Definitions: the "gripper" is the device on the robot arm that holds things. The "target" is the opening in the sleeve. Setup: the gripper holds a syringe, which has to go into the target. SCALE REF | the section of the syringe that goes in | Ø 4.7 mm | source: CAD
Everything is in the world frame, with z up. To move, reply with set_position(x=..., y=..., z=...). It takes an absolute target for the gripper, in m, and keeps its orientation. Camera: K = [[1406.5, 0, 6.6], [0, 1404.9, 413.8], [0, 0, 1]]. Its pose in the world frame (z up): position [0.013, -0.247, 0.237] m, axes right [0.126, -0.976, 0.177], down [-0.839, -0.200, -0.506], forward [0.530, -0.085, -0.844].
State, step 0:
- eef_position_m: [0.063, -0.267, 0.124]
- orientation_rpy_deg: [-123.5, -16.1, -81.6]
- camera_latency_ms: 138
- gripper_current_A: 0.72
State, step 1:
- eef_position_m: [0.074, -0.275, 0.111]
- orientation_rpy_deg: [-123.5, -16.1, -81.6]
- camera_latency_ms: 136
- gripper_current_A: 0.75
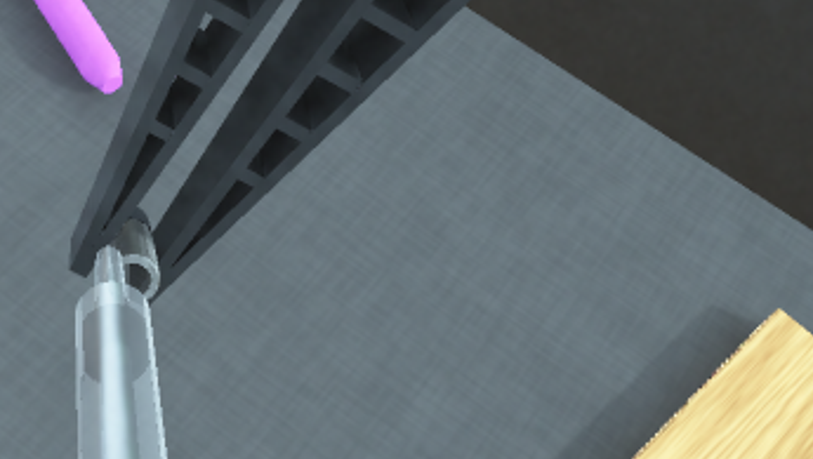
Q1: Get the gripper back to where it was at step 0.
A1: set_position(x=0.063, y=-0.267, z=0.124)
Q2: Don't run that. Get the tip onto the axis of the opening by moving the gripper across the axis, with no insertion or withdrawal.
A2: set_position(x=0.071, y=-0.281, z=0.106)
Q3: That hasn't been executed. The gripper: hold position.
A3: set_position(x=0.074, y=-0.275, z=0.111)
